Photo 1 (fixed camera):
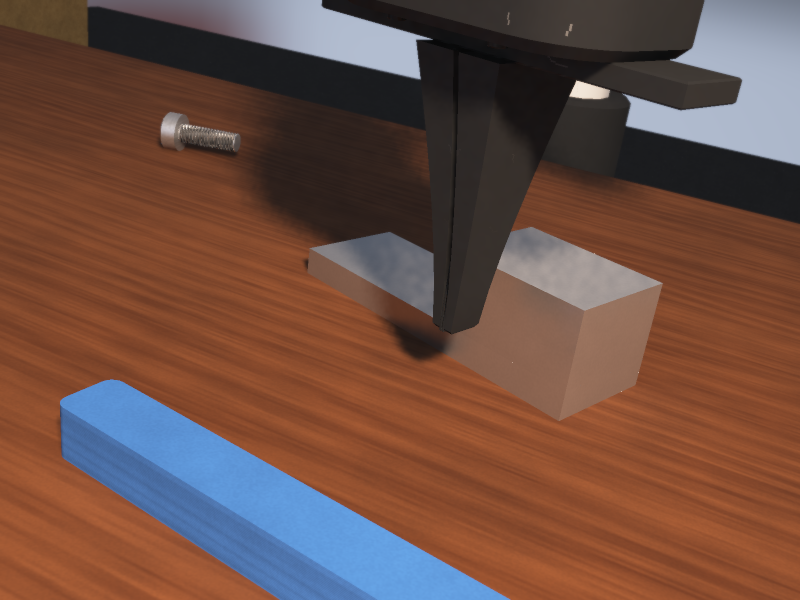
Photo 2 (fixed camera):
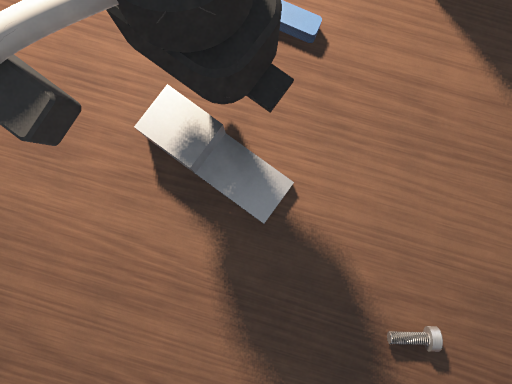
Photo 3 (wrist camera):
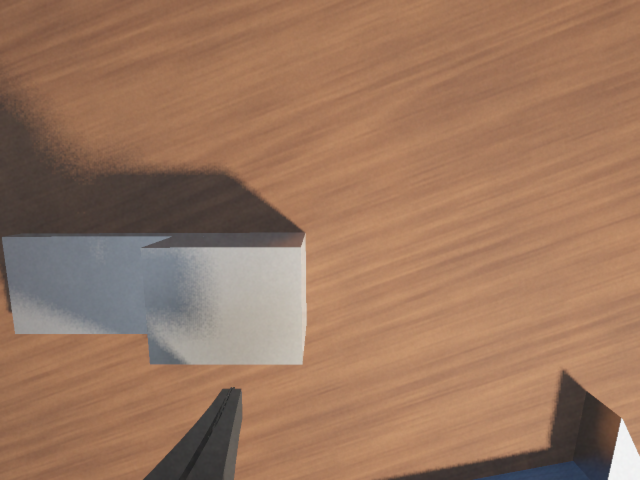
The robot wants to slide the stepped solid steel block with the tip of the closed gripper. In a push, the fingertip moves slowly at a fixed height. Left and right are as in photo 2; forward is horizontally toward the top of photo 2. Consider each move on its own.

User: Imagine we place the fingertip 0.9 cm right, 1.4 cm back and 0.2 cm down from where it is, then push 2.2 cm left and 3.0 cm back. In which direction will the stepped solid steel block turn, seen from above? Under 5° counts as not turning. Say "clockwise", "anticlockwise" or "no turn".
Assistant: no turn

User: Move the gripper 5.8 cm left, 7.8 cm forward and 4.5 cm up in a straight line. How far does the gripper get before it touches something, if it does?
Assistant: All the way

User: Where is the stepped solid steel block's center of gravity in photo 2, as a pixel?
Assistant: (199, 144)

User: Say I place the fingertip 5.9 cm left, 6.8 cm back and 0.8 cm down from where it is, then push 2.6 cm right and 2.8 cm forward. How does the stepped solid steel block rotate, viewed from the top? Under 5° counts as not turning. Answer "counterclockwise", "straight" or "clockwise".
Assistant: clockwise

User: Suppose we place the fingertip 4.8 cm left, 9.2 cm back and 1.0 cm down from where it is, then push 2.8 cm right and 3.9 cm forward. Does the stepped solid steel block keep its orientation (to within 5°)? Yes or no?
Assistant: Yes

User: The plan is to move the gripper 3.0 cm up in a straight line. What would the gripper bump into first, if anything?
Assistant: Nothing
